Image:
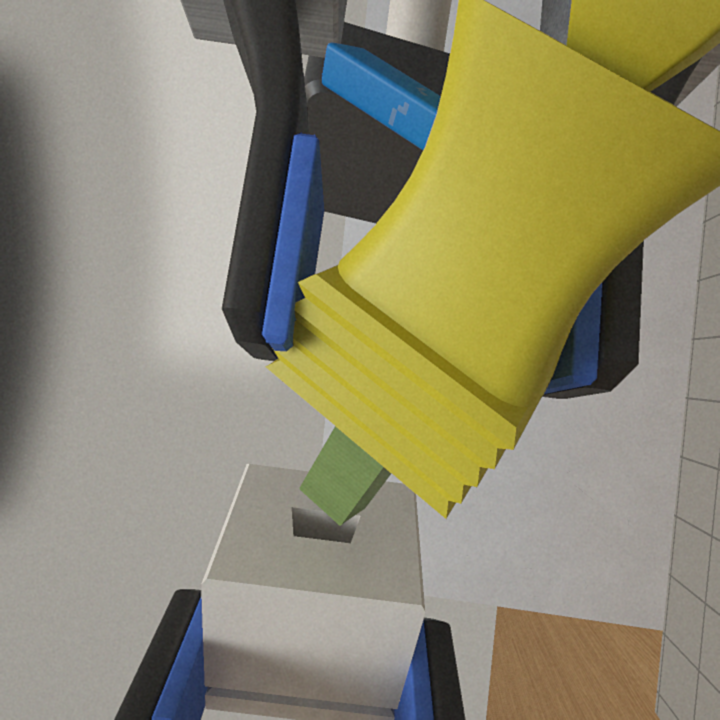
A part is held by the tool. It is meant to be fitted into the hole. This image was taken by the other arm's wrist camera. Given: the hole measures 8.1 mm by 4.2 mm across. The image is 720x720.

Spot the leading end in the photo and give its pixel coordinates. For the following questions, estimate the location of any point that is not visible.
(328, 497)

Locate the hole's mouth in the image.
(324, 525)

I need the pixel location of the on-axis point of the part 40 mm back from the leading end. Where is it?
(558, 147)

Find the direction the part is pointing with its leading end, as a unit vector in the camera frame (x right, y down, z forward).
[-0.39, 0.70, 0.60]

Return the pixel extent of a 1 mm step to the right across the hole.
8.9

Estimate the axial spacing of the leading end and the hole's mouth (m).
0.004 m

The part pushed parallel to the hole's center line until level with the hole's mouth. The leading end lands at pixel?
(325, 524)

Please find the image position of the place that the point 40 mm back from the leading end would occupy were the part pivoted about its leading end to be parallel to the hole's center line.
(382, 80)

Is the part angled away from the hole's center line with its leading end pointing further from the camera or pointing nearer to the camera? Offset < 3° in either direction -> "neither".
Further

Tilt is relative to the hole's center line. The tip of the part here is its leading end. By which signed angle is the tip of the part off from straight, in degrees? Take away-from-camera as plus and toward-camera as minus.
+11.8°

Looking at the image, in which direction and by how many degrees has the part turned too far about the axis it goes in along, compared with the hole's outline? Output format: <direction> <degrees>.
clockwise 28.0

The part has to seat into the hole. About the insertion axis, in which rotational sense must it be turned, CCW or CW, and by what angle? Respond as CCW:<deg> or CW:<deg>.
CCW:28.0

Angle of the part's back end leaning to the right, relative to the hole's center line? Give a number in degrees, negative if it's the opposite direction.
16.1

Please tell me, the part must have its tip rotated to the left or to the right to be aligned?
To the right.

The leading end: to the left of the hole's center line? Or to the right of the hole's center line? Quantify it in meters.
0.000 m

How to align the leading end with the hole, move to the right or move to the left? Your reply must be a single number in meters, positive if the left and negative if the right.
0.000

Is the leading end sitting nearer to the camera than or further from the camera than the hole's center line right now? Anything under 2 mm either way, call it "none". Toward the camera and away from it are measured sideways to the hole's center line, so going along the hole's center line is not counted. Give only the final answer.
none
